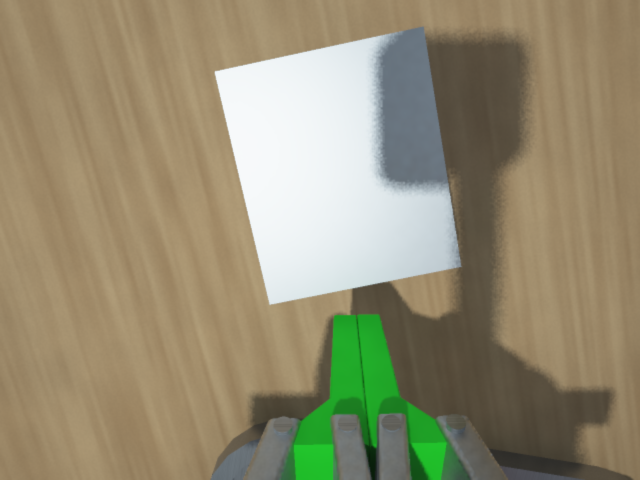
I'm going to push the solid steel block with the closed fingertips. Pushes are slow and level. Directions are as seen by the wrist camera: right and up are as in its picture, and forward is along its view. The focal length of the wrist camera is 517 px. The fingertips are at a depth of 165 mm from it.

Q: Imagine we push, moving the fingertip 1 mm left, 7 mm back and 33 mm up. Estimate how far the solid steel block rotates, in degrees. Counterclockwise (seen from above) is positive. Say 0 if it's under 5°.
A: 0

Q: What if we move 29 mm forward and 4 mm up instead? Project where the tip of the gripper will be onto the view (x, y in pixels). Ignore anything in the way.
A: (350, 313)

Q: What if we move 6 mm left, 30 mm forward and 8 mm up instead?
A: (334, 304)
